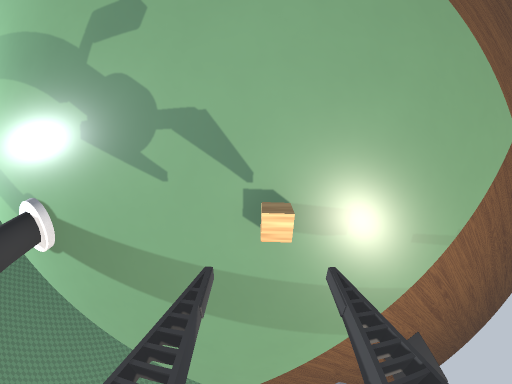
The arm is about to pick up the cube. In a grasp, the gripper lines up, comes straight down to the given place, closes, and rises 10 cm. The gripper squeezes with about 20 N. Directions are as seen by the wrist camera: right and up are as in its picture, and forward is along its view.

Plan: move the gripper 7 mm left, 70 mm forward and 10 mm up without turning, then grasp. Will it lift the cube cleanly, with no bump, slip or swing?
No
